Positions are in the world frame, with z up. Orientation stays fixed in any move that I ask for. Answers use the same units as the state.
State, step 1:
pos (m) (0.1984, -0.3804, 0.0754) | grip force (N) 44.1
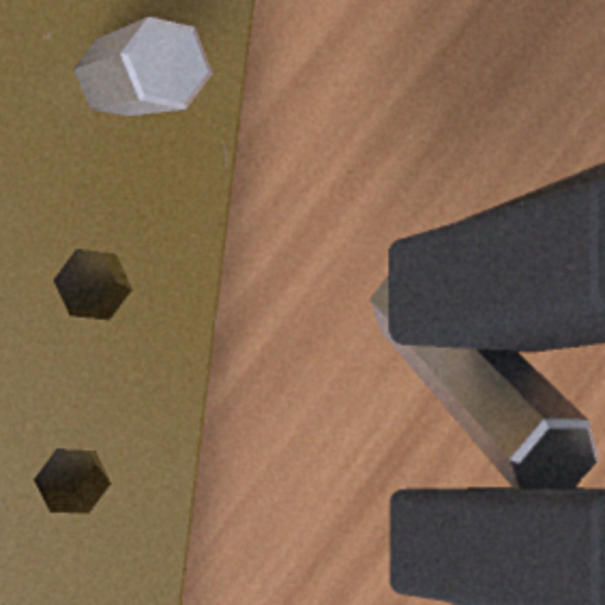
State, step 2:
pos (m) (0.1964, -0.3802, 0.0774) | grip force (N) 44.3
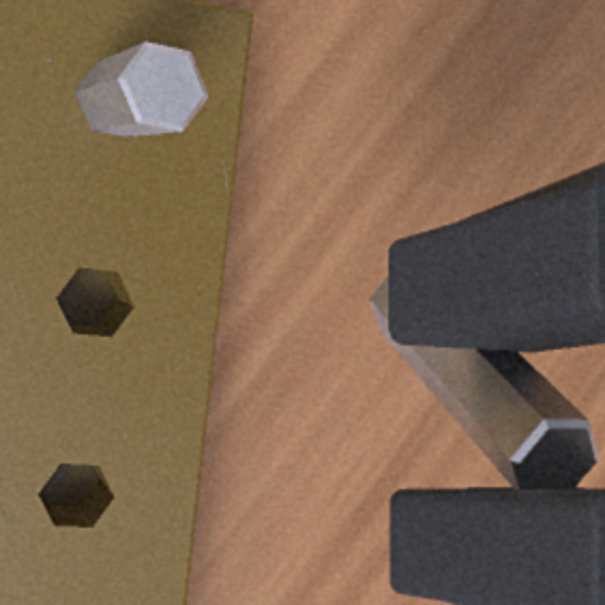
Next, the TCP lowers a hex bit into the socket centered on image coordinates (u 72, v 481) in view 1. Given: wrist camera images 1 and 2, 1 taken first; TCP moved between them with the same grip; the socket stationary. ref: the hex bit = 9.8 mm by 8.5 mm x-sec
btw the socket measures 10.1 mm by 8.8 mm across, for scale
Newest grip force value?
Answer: 44.3 N
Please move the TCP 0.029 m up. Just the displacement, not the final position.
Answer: (0.0000, 0.0000, 0.0290)
